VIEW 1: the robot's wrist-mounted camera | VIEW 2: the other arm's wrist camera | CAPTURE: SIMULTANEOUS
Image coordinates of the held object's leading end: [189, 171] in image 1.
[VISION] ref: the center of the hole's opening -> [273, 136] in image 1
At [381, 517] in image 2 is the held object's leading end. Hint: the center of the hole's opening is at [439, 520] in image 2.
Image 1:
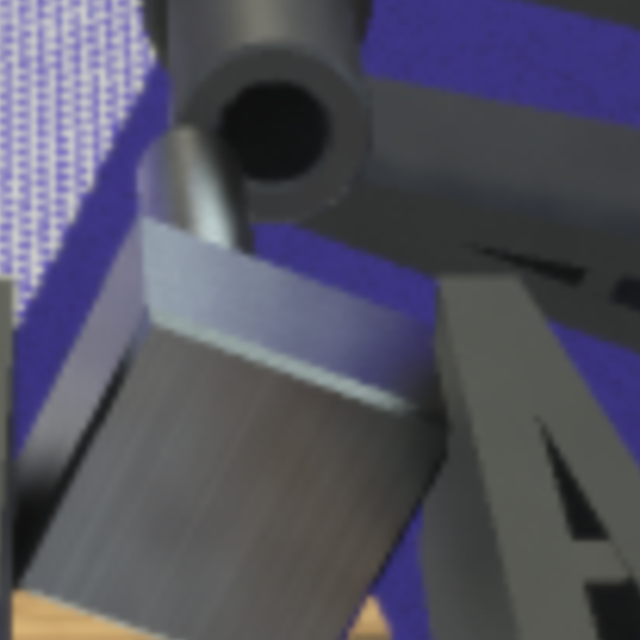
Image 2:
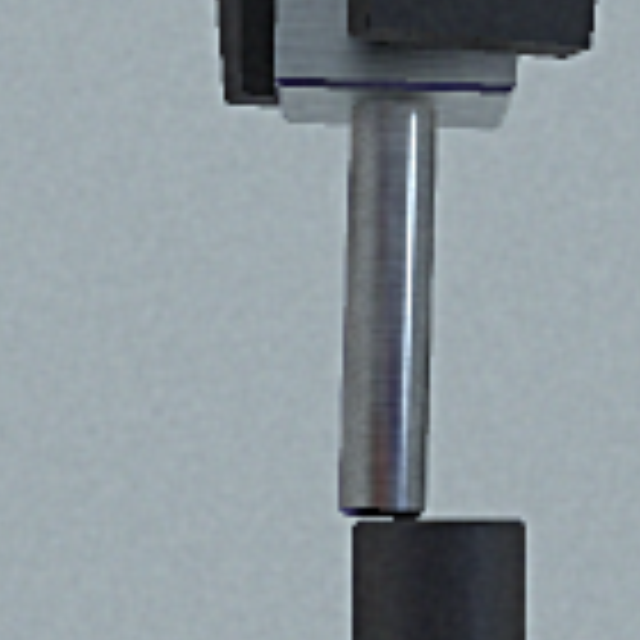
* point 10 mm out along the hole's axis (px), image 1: [283, 215]
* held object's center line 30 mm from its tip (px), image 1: [224, 433]
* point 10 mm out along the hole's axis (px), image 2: [439, 364]
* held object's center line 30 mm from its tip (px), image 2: [395, 64]
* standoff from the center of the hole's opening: 0.2 mm
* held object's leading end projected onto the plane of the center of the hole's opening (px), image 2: [381, 520]
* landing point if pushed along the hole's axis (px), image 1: [189, 169]
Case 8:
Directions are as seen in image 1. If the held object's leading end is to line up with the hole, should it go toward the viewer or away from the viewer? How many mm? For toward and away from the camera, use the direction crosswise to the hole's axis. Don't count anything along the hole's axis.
toward, 1.6 mm
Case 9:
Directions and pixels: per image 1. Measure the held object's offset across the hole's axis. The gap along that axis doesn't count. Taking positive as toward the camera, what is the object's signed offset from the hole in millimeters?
-1.6 mm
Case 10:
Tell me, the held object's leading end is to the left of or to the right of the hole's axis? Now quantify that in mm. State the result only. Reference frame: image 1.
left, 4.8 mm
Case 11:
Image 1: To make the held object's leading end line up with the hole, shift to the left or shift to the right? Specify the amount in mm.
right, 4.8 mm
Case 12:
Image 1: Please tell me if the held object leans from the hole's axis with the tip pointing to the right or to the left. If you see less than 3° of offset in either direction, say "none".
none
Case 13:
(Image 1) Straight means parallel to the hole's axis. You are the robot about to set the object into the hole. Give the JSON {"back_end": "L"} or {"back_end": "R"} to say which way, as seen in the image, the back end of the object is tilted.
{"back_end": "R"}
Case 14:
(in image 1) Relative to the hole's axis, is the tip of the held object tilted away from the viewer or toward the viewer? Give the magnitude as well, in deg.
away, 0.9°
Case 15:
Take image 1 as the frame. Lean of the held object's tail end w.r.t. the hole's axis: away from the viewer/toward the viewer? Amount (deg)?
toward, 0.9°
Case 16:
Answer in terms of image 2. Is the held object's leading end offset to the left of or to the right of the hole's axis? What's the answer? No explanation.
left
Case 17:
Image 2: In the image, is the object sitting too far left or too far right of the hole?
Left
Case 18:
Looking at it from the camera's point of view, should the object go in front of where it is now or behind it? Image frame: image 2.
front
